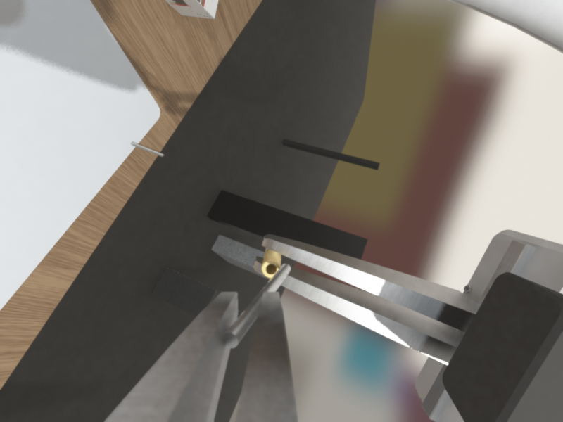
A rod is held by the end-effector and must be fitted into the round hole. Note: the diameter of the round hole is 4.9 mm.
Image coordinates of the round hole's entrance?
(271, 269)
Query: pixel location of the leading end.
(285, 268)
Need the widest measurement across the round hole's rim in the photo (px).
11
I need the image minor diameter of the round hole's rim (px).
11
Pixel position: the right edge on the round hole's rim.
(276, 269)
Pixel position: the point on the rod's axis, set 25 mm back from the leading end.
(266, 293)
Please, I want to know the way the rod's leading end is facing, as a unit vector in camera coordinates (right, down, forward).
[0.28, -0.15, 0.95]
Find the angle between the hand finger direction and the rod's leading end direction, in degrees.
16
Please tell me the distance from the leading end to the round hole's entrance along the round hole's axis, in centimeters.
0.1
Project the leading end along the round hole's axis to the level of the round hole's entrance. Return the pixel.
(285, 267)
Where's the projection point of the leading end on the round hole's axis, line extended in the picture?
(271, 269)
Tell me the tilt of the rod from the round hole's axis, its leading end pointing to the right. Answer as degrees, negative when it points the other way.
16
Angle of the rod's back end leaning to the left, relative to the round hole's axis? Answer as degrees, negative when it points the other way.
16
